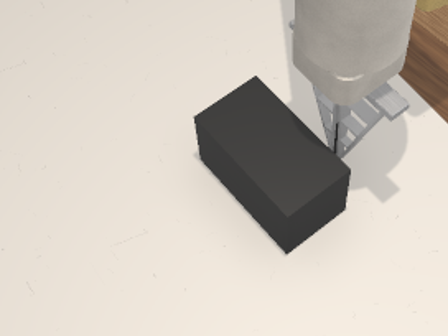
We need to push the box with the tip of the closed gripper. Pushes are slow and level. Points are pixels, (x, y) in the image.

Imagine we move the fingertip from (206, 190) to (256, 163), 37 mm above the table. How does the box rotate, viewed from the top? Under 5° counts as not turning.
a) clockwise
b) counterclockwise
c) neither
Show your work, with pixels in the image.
In the image, it goes mostly right.
The center of mass is at (271, 164). Projected to the push's height, it's at (271, 156).
The push's line passes through the center of mass.
Pushing right, through the center of mass, slides it with almost no turn.
Answer: c
